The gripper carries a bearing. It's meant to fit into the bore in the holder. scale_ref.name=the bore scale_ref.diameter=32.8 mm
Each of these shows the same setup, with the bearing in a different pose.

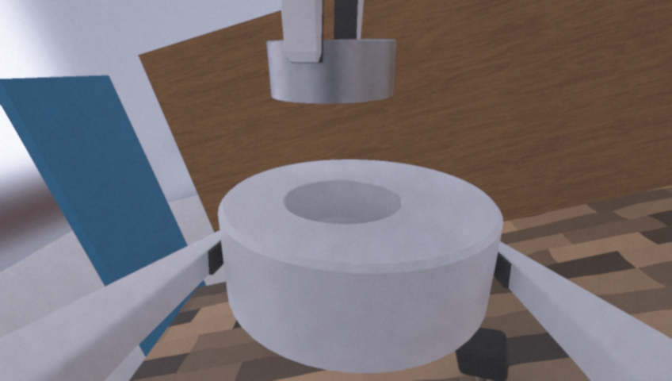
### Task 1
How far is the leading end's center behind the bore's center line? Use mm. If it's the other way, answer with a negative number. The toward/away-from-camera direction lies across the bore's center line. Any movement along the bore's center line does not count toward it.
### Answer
5.2
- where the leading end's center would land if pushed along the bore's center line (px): (332, 191)
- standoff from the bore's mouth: 28.0 mm

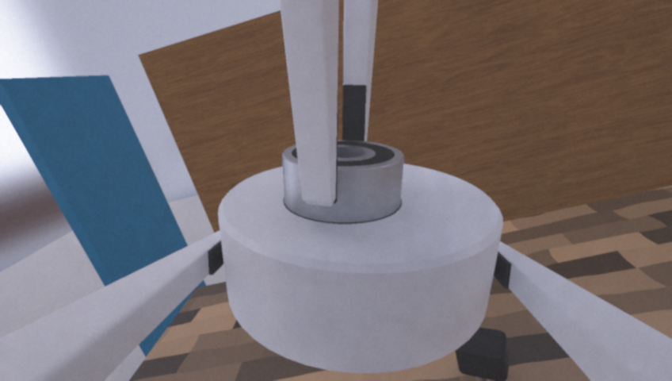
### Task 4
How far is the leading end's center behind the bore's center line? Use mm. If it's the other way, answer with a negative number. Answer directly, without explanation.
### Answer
0.0
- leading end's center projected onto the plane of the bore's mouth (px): (342, 198)
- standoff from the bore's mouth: 0.2 mm

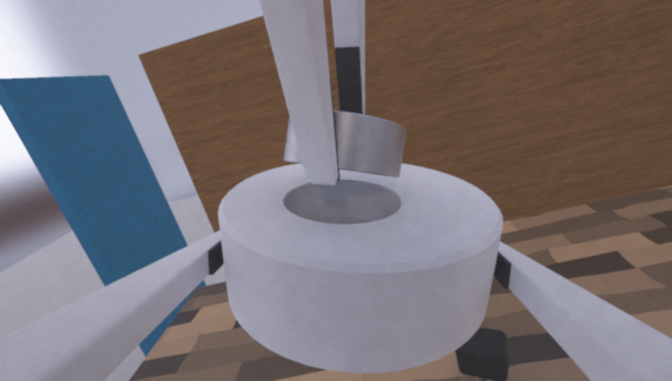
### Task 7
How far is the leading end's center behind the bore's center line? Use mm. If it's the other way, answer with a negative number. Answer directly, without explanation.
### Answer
2.4
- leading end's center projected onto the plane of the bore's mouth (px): (341, 195)
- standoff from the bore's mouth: 7.8 mm

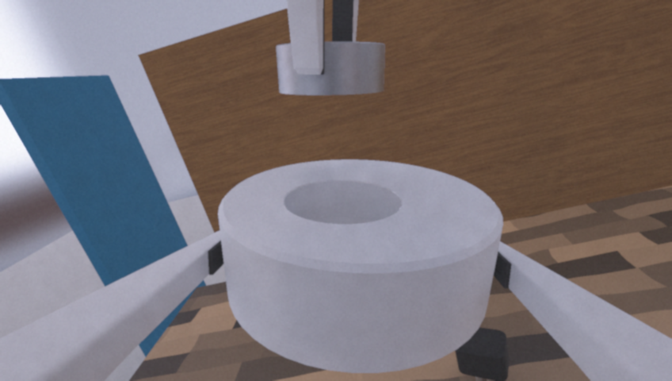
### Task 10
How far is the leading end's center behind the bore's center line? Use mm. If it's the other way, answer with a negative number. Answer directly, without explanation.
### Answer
21.5
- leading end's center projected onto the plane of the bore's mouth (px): (331, 175)
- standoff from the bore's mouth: 27.6 mm

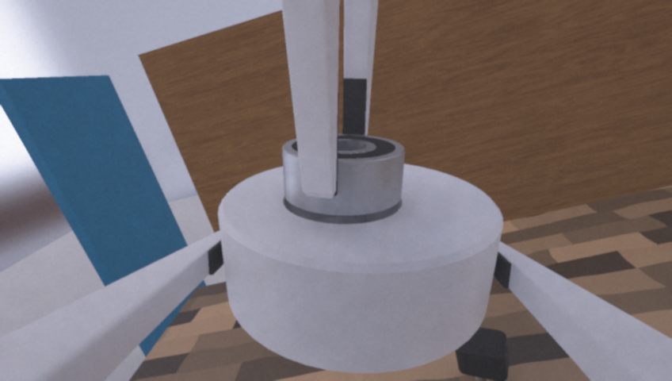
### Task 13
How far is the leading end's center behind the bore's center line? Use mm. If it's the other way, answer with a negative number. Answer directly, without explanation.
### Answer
0.0
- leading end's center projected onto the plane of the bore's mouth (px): (342, 198)
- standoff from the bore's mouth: 2.0 mm

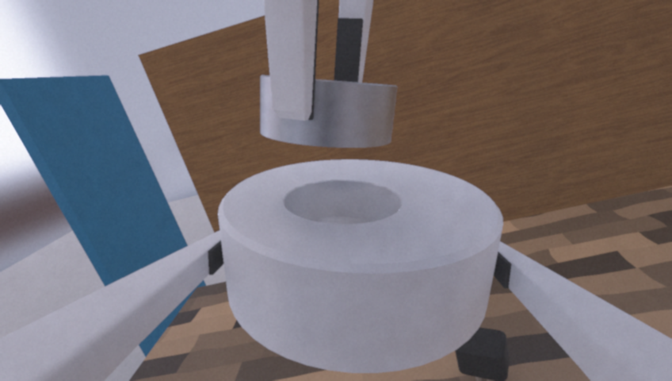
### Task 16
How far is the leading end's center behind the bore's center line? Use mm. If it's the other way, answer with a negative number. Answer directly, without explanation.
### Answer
-4.3
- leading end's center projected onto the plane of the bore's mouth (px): (326, 204)
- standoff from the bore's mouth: 18.7 mm

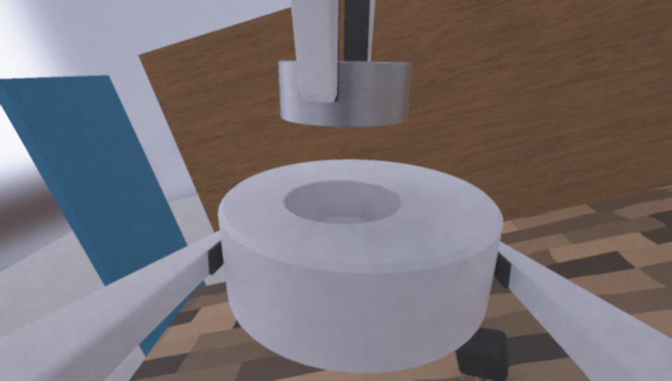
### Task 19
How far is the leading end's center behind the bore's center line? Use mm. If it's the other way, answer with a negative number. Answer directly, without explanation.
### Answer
0.0
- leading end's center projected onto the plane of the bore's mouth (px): (342, 198)
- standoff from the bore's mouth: 22.9 mm

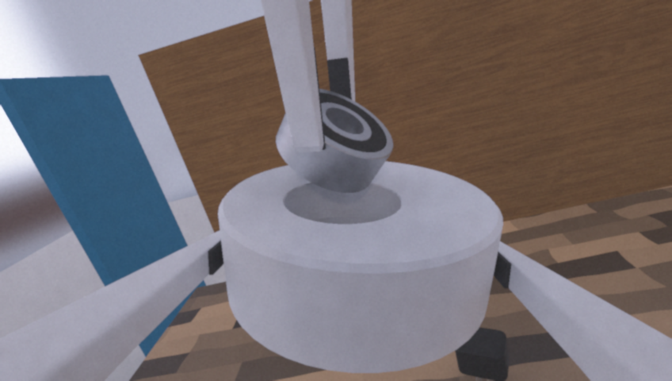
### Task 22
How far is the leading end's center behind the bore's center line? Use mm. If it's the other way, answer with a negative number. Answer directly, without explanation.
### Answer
13.5
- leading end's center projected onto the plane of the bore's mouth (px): (326, 182)
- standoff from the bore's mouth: 9.0 mm
